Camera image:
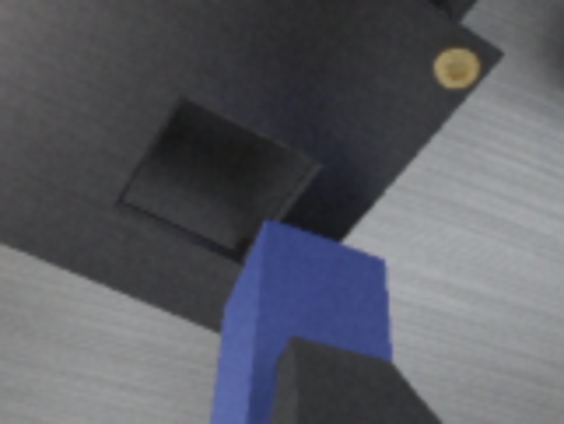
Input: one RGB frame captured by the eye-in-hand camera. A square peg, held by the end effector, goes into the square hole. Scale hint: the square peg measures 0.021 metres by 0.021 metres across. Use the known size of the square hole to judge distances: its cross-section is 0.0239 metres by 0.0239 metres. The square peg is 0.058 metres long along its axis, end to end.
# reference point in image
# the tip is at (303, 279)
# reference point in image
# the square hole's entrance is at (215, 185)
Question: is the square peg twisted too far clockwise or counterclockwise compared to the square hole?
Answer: counterclockwise
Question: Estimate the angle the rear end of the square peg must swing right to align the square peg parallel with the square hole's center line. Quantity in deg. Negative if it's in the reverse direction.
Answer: +2
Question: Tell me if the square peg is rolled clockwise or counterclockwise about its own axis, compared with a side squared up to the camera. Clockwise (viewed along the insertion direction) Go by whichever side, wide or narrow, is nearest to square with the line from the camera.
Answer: clockwise
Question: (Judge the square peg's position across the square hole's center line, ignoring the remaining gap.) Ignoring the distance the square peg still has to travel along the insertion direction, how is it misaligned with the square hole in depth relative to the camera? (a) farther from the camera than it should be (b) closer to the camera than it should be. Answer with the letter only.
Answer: a
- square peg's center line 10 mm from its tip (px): (301, 319)
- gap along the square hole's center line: 6.6 mm
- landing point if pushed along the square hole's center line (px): (302, 254)
